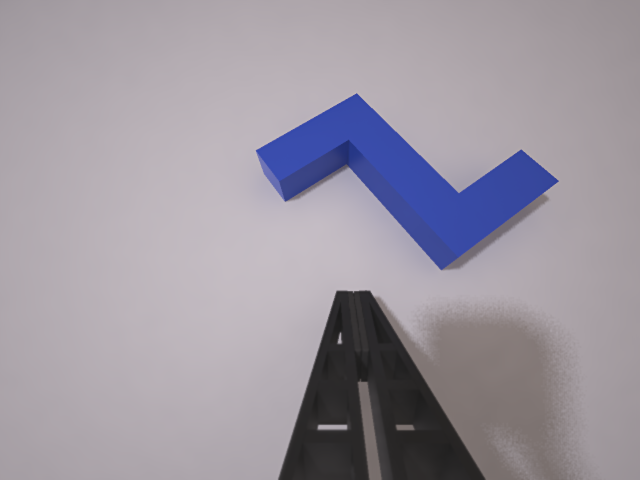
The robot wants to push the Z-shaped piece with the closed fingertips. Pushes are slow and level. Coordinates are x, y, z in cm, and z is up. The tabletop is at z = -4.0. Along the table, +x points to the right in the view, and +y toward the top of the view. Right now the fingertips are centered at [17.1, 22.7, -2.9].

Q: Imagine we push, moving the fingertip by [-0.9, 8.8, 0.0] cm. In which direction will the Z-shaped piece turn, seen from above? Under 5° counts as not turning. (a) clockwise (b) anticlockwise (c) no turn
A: a

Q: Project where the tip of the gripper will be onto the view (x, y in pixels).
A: [329, 133]

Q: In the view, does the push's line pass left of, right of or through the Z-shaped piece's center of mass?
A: Left of it

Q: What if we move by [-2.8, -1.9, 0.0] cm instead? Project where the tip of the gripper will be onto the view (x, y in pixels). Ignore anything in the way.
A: [281, 354]

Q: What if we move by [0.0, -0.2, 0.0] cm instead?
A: [352, 310]
